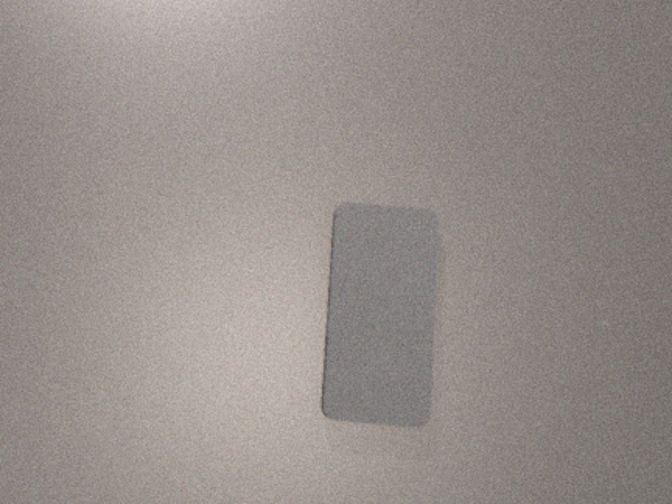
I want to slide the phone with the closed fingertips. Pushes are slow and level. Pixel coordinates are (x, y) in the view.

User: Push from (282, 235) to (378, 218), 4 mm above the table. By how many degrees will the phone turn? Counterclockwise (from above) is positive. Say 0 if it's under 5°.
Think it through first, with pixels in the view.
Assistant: In the view, it goes mostly right.
The center of mass is at (380, 313).
The push's line passes above the center of mass.
Pushing right, above the center of mass, turns it clockwise.
Answer: -26
